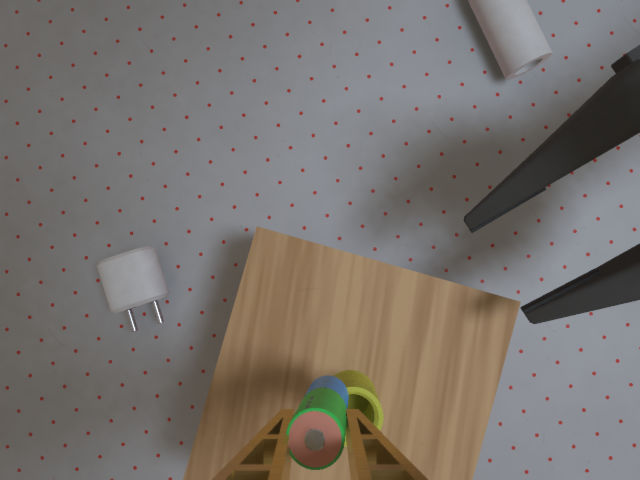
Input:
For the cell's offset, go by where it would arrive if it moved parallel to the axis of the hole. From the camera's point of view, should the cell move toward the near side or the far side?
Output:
Toward the far side.
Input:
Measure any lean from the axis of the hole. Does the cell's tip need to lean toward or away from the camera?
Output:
It needs to lean toward the camera.
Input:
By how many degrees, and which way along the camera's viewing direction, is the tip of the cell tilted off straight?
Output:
6.1° away from the camera
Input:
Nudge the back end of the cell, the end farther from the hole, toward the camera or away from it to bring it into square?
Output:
Away from it
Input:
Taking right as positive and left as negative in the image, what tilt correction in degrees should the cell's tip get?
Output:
-2.9°
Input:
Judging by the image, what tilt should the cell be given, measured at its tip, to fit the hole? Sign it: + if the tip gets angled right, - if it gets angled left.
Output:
-2.9°
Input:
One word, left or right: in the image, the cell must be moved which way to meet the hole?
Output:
right
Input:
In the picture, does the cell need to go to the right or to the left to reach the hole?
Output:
It needs to go to the right.
